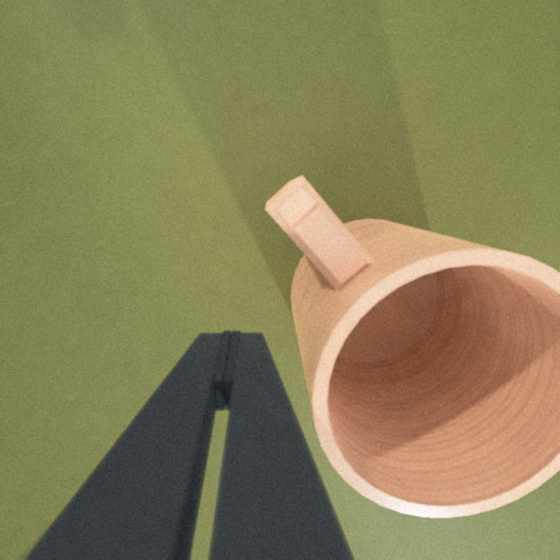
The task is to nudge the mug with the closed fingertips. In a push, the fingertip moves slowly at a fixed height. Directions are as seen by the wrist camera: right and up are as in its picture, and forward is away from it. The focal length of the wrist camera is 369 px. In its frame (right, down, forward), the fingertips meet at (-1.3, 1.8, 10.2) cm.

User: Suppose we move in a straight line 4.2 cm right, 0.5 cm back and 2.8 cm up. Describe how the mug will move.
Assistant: It slides, and turns clockwise by about 35° (seen from above).
